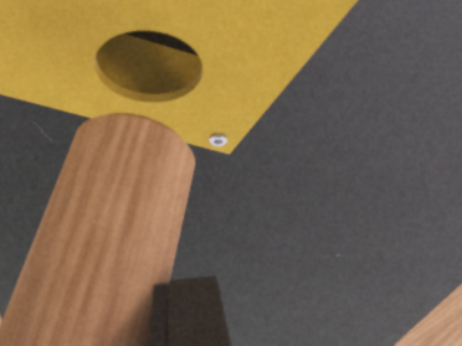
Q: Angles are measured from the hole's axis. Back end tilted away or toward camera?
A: away
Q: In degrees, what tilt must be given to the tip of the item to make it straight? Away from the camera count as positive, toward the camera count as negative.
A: +1.5°
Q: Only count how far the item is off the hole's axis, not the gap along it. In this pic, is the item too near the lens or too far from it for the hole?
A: Too near
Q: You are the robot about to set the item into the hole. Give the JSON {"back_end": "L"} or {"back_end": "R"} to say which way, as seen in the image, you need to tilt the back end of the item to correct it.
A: {"back_end": "R"}
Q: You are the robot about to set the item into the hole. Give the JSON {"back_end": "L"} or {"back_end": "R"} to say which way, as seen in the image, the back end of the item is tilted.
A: {"back_end": "L"}
